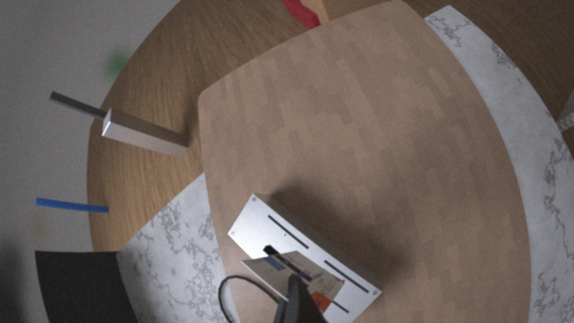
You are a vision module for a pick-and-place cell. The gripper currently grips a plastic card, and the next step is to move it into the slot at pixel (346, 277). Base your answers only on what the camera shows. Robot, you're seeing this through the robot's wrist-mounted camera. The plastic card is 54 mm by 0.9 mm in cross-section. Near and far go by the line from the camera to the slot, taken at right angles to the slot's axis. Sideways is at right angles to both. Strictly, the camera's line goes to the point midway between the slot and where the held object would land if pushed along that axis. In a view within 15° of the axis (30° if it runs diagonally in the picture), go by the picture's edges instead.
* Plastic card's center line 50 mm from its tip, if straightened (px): (301,286)

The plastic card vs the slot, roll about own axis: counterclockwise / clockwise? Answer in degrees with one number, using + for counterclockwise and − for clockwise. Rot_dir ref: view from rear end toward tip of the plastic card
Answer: 6

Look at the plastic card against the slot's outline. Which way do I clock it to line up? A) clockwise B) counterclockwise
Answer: A
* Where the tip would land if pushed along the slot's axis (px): (325,260)
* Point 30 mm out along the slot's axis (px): (342,288)
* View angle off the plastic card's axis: 18 deg
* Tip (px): (320,266)

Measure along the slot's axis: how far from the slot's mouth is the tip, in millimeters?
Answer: Unclear at this size: probably 5 to 27 mm. A closer look would settle it.

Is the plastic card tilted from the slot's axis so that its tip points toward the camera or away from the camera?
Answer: Away

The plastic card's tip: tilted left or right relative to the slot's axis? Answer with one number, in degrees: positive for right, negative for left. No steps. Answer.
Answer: 4
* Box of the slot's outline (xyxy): [323, 259, 369, 293]

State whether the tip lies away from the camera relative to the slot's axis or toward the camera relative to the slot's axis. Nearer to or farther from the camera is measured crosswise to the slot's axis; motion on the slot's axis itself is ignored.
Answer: Toward

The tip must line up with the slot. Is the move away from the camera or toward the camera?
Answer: Away
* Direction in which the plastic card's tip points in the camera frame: [0.41, 0.31, 0.86]
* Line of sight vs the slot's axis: 21 deg

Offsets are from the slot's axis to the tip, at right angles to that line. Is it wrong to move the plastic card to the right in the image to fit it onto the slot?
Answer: No

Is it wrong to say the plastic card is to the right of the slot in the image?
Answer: Yes
